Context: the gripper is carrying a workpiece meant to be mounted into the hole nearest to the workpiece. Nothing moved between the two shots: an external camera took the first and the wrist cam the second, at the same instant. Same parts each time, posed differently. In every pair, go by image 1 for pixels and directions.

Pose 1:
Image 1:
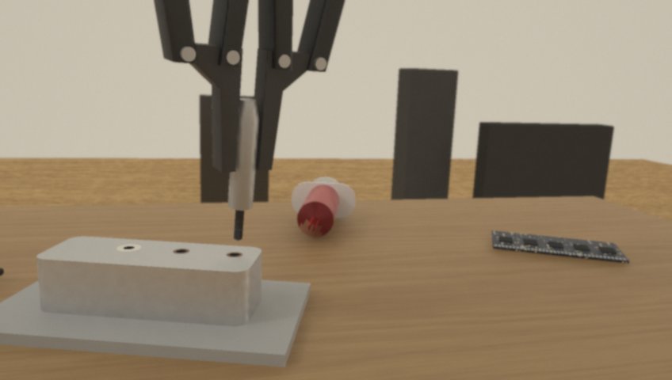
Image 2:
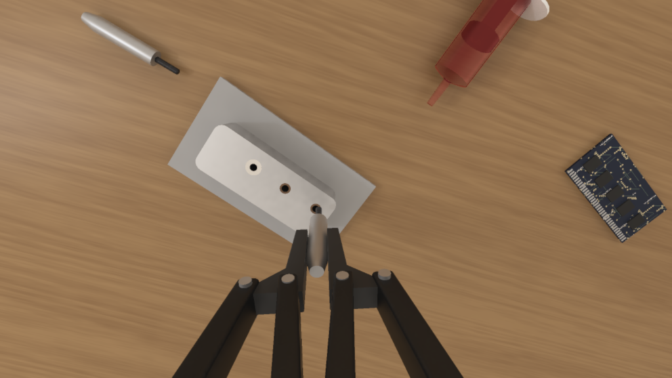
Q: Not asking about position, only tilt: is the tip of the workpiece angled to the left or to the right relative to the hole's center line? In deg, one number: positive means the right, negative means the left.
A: -3.5
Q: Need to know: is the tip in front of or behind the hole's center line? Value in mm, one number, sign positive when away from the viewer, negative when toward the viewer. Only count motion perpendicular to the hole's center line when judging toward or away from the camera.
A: 2.4
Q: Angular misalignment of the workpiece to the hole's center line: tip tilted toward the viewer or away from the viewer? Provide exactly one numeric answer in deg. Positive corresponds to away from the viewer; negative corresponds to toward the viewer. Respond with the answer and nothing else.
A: 7.6
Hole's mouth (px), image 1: x=234, y=254
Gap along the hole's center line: 5.5 mm

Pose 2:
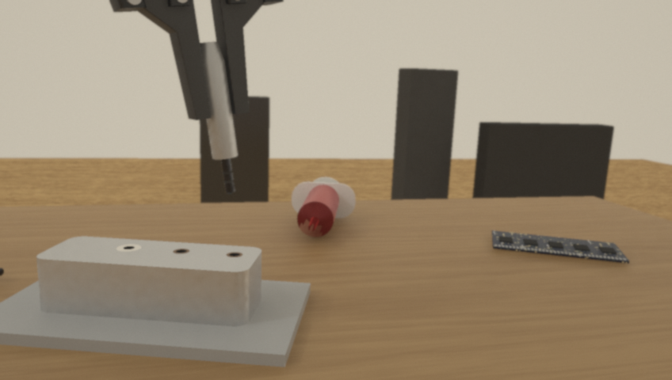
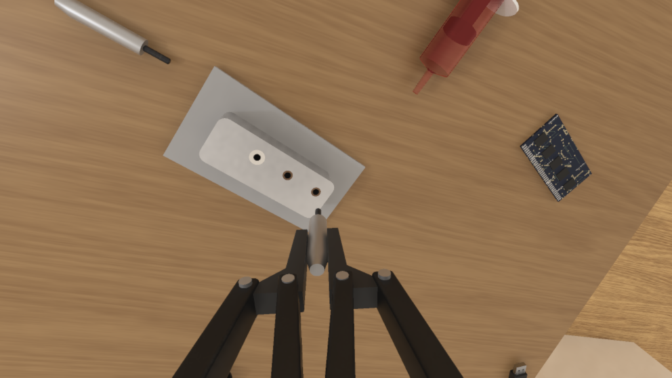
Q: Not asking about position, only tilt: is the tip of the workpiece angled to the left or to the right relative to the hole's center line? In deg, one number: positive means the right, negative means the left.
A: 7.9
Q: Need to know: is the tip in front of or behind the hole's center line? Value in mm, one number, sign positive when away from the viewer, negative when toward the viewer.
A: -1.3
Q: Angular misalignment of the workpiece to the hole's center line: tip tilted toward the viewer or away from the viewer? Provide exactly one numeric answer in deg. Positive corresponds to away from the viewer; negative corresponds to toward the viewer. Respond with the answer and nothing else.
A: 1.9
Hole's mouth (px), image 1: x=234, y=254
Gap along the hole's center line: 24.9 mm
